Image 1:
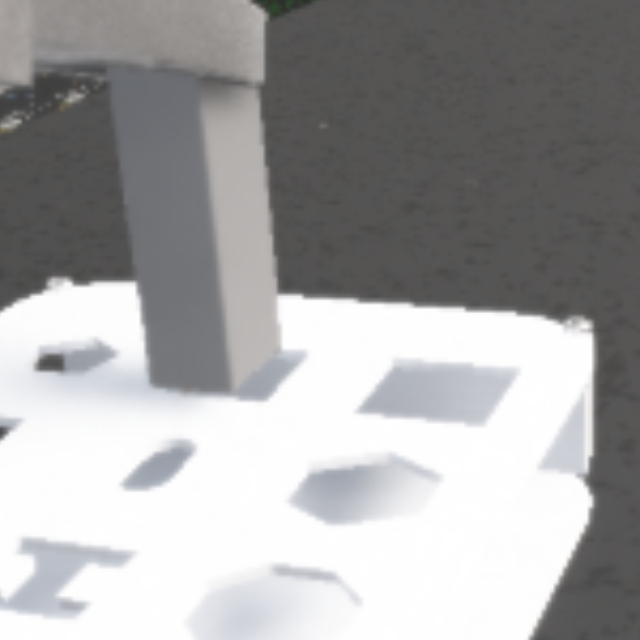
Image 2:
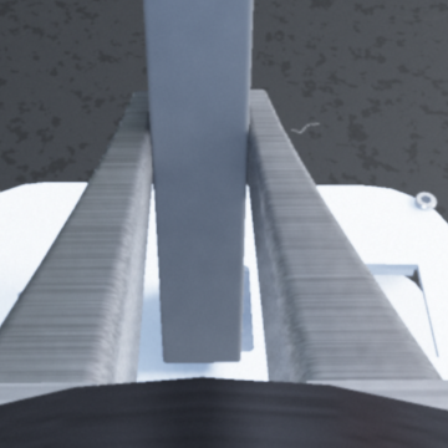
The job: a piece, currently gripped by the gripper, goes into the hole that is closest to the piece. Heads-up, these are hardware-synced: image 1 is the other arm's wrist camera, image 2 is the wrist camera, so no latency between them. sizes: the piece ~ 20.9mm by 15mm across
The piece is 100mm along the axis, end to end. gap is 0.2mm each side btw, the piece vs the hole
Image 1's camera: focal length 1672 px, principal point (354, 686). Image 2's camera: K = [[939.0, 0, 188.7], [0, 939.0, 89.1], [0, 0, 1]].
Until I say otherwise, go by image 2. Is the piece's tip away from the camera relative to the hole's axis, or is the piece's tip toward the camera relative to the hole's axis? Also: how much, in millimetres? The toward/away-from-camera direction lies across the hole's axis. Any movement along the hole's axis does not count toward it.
toward, 5.3 mm
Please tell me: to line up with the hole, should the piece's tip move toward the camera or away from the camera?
away
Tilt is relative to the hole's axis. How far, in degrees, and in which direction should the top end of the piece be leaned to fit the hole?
2° to the right
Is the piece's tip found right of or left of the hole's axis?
left
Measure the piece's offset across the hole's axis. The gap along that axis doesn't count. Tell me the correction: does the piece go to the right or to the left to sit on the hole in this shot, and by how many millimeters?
To the right, 2.4 millimeters
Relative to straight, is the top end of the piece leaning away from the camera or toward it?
It leans 2 degrees away from the camera.
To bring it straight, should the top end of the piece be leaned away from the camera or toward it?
Lean it 2 degrees toward the camera.
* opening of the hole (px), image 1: (247, 372)
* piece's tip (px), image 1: (218, 370)
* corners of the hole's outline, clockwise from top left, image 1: (177, 394), (230, 343), (313, 351), (265, 402)
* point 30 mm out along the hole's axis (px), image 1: (229, 191)
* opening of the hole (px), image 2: (214, 306)
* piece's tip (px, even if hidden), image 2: (201, 321)
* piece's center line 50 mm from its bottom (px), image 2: (199, 133)
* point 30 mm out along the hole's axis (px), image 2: (219, 209)
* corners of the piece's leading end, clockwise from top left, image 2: (169, 283), (232, 283), (236, 361), (167, 362)
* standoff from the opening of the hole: 2.3 mm
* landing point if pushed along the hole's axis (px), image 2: (201, 327)
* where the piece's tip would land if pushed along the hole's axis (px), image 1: (219, 383)
